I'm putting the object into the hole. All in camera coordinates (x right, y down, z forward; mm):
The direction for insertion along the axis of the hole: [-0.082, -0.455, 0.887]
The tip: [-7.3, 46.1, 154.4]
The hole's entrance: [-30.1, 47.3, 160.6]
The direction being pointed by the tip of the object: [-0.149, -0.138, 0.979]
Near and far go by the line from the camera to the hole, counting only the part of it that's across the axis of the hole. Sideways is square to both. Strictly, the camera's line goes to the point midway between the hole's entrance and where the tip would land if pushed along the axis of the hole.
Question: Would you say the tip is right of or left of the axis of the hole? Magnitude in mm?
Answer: Right, 22 mm
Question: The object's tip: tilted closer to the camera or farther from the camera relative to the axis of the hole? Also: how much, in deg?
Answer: Farther, 19 degrees
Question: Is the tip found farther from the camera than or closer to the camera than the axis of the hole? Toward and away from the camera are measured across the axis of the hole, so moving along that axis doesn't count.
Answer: Closer
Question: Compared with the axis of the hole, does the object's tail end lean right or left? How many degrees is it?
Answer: Right, 3 degrees
